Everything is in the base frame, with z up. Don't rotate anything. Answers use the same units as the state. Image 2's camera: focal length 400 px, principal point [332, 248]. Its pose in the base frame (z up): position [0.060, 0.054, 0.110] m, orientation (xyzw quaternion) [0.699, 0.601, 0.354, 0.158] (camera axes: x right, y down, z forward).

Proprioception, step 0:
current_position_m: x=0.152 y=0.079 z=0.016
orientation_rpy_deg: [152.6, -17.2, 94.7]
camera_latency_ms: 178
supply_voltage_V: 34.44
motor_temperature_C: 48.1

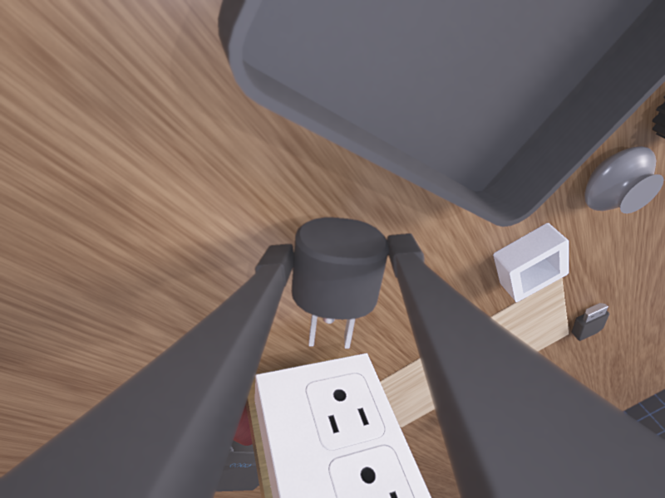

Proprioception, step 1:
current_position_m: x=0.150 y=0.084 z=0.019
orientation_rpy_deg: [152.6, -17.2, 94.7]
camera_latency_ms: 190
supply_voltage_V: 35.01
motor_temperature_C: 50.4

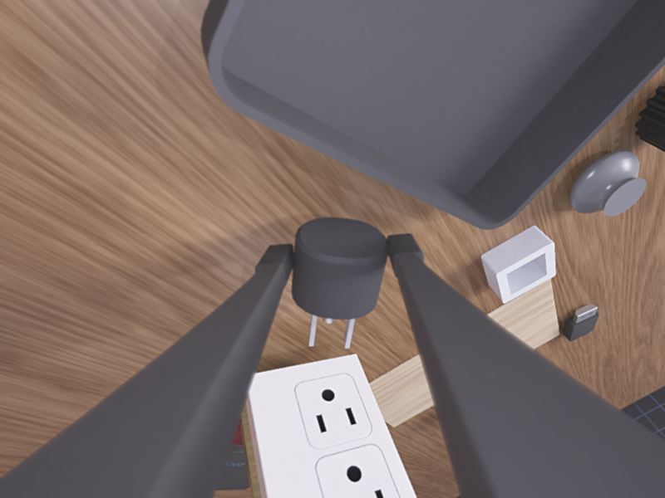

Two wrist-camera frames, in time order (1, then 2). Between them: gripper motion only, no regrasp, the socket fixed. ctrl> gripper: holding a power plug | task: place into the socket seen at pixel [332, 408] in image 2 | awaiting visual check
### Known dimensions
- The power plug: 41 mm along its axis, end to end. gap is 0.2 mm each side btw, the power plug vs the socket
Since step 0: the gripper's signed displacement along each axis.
x=-0.002 y=0.005 z=0.003
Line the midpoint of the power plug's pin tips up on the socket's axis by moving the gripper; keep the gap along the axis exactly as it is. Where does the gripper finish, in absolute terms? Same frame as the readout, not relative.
x=0.151 y=0.088 z=0.030
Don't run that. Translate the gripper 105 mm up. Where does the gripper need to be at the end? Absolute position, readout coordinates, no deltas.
x=0.150 y=0.084 z=0.124
